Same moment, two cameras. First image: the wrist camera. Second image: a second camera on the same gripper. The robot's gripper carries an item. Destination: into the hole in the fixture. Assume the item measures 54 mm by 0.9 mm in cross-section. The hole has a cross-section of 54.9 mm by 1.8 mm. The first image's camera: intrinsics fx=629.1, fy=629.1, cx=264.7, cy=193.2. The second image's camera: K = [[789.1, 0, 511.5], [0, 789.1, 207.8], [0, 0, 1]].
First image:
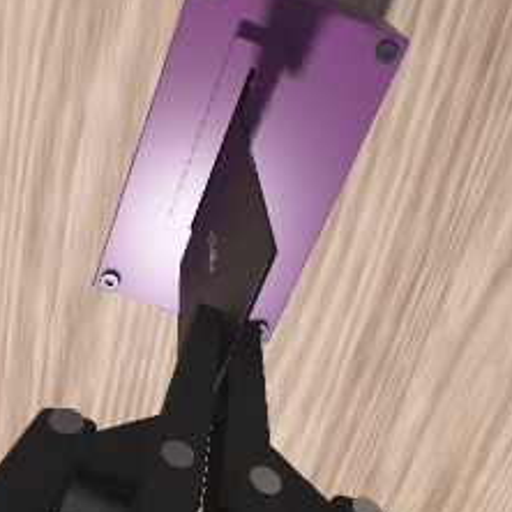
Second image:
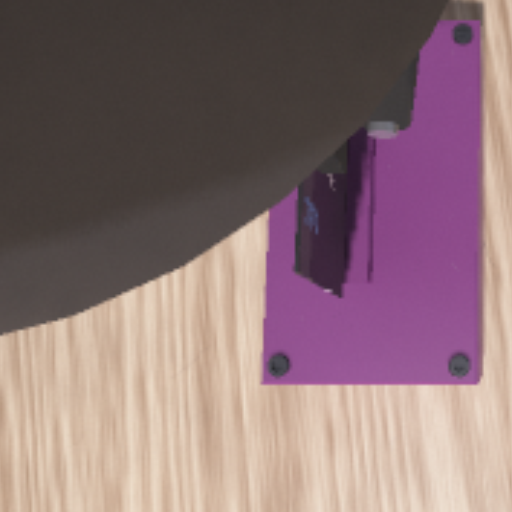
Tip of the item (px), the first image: [209, 189]
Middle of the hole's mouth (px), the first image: [220, 153]
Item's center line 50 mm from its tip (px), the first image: [214, 273]
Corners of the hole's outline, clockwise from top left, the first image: [249, 69], [255, 71], [195, 229], [189, 227]
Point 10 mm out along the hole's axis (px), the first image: [218, 165]
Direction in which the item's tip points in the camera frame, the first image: [-0.11, -0.40, 0.91]
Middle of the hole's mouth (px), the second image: [344, 168]
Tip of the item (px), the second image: [344, 207]
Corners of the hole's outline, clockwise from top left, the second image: [344, 82], [350, 82], [345, 257], [338, 257]
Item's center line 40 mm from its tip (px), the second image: [329, 180]
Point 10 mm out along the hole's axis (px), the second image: [337, 162]
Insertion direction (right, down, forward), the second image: [0.00, 0.14, 0.99]
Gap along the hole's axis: 1 mm
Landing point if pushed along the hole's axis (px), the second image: [345, 207]
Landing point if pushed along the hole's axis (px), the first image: [209, 188]

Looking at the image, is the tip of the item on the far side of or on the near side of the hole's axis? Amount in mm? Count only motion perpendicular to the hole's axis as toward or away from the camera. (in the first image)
Far side, 12 mm

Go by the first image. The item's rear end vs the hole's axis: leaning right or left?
Right

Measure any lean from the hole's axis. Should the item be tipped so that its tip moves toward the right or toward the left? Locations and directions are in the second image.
Its tip should move toward the right.

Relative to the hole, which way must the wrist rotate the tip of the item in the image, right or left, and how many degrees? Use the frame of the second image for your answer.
Right, 7 degrees
